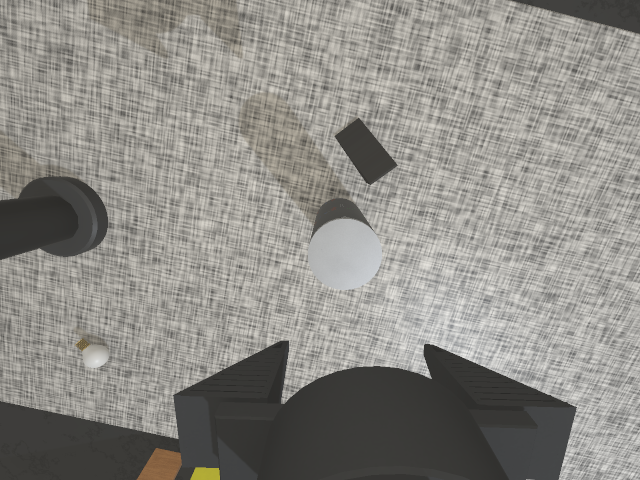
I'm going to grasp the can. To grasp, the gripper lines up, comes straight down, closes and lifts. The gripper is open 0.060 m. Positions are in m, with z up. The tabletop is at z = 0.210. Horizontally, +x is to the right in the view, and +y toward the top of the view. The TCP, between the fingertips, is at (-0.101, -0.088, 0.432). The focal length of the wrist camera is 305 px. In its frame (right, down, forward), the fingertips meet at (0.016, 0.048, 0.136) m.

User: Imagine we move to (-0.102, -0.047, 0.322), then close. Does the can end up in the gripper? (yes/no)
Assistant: no
